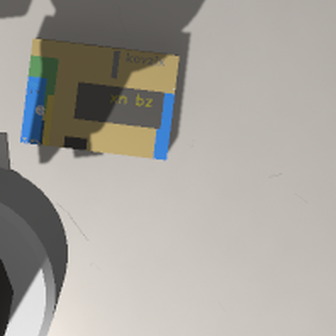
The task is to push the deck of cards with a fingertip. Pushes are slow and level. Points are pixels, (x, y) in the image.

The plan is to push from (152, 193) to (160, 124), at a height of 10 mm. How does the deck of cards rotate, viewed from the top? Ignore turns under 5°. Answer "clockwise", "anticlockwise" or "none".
anticlockwise
